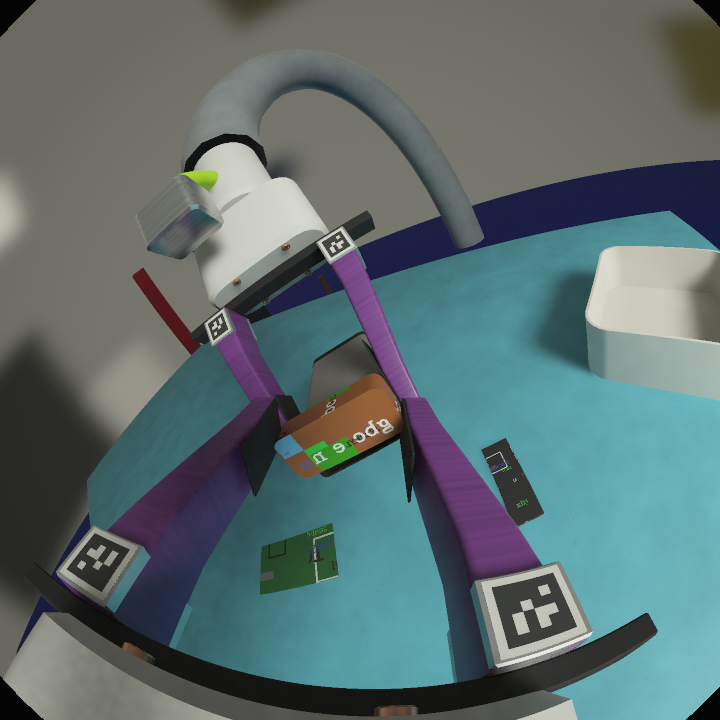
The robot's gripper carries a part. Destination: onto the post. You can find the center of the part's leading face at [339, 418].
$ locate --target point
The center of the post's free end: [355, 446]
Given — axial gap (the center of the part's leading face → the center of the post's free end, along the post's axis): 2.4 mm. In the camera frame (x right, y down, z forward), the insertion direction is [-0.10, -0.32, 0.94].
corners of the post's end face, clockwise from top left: [303, 455], [390, 407], [408, 434], [324, 478]
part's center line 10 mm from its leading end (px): [337, 432]
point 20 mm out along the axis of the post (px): [358, 475]
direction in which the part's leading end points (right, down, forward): [-0.01, -0.33, 0.94]
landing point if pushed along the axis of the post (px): [339, 416]
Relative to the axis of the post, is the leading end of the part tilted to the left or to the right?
right
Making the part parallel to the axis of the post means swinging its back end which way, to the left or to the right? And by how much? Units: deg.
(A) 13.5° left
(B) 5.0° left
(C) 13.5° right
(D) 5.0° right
D
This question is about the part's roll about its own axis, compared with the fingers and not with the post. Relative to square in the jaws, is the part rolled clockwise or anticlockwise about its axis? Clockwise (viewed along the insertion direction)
anticlockwise
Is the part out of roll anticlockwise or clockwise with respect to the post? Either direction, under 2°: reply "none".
none
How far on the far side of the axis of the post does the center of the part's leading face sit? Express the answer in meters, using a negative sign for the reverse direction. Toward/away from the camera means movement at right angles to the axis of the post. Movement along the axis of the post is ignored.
-0.0163
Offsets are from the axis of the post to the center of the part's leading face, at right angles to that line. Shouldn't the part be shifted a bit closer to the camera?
No
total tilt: 5.0°
